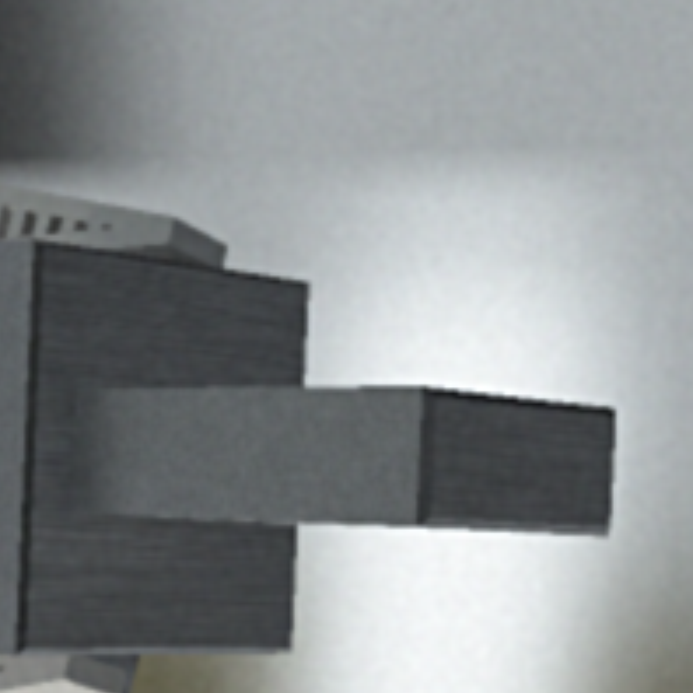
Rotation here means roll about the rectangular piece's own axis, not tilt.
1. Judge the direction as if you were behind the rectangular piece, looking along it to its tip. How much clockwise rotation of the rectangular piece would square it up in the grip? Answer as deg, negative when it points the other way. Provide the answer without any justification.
-15
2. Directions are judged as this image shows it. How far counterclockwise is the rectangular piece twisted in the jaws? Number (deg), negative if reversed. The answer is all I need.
+15
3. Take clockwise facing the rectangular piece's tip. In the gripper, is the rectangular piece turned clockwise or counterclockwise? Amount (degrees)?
15° counterclockwise
